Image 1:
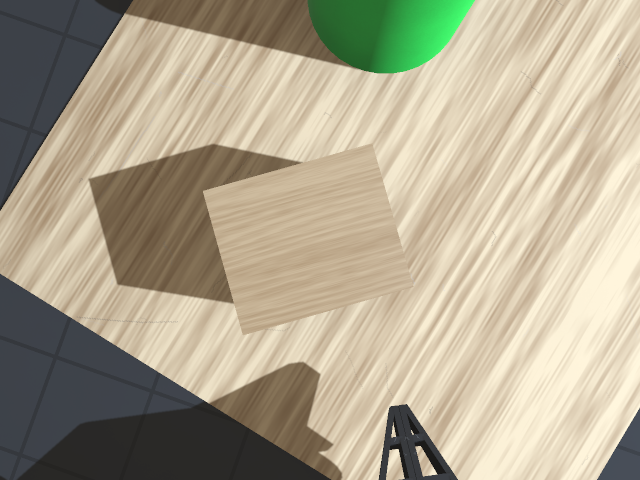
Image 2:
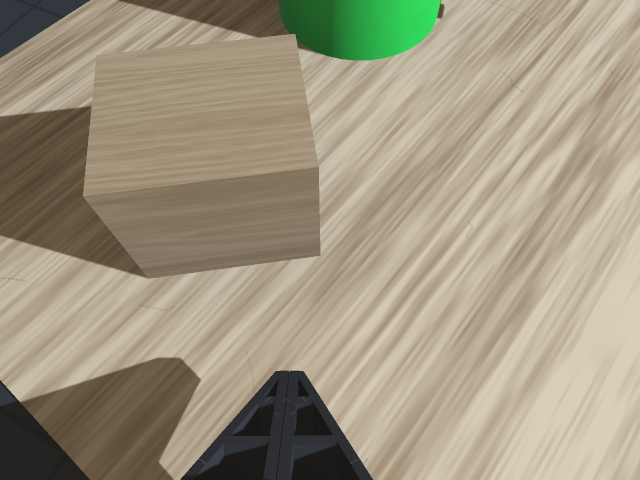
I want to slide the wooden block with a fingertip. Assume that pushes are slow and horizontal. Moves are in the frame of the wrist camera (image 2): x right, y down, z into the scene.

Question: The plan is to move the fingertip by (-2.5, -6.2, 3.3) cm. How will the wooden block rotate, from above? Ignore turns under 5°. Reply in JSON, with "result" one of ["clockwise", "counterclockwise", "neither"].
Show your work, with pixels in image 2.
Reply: The push goes from (290, 382) to (225, 183).
In image 2, it goes mostly up.
The center of mass is at (217, 163). Projected to the push's height, it's at (215, 157).
The push's line passes through the center of mass.
Pushing up, through the center of mass, slides it with almost no turn.
Answer: {"result": "neither"}

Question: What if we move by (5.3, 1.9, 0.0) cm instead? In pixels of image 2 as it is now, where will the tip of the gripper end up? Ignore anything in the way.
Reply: (473, 447)

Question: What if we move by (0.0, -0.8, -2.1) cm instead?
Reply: (284, 376)

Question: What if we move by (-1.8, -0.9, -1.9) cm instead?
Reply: (212, 367)

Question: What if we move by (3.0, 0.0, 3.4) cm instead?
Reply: (379, 355)

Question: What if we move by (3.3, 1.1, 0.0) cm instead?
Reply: (405, 421)
